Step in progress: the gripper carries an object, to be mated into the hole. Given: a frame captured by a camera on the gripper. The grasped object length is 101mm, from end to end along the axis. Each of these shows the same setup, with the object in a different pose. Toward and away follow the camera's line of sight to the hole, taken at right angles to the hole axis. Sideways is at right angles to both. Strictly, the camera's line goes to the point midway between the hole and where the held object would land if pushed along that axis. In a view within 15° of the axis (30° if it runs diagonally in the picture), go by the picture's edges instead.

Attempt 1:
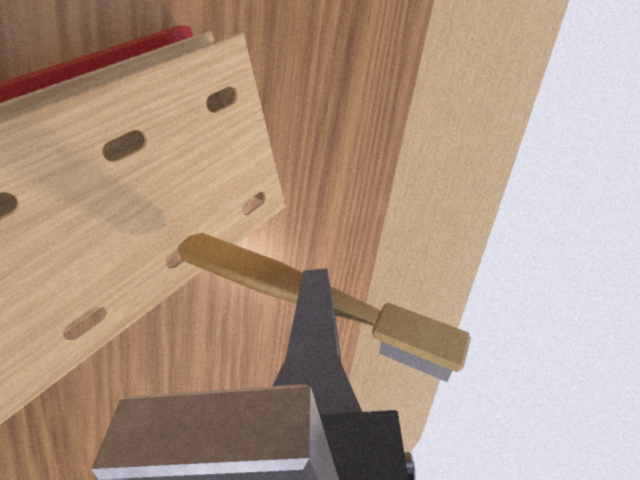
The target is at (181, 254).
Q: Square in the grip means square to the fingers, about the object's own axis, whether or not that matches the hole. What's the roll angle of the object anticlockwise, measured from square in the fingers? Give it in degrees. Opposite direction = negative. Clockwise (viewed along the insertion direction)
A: 1

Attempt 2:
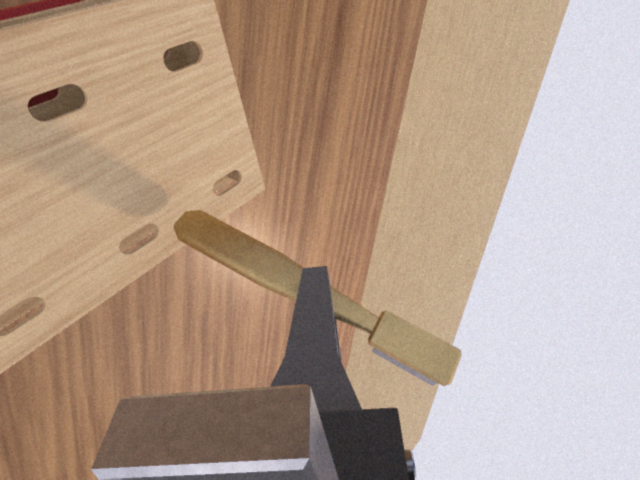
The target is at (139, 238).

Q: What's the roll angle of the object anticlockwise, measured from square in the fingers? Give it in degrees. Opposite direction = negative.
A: 13

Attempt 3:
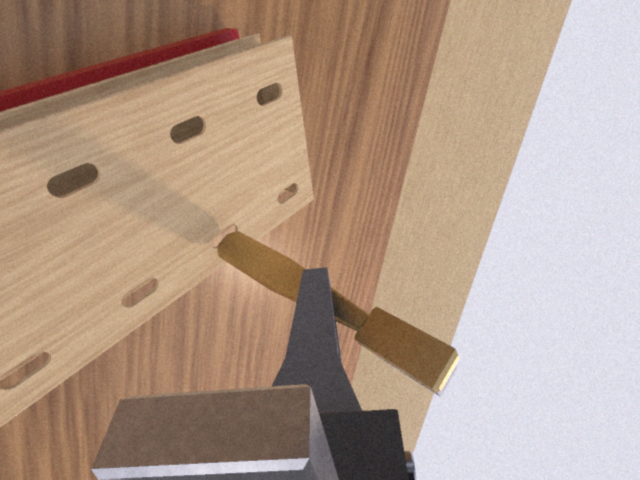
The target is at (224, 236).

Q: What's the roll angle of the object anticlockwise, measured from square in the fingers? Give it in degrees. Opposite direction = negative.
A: 18

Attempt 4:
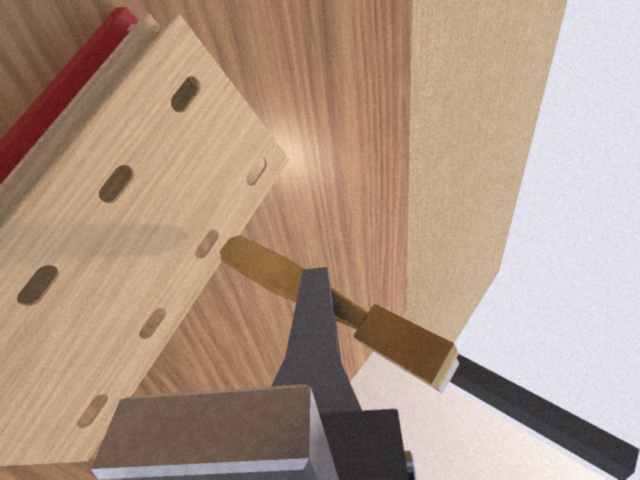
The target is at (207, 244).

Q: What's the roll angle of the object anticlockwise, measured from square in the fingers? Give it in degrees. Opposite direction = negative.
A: 20

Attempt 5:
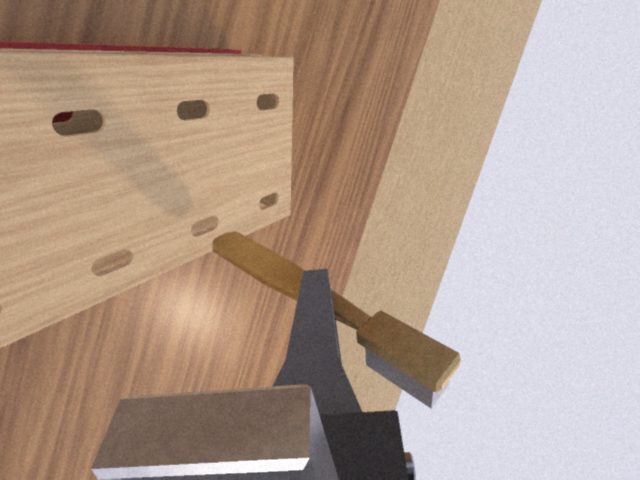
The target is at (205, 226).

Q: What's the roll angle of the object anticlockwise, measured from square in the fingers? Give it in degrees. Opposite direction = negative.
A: -7
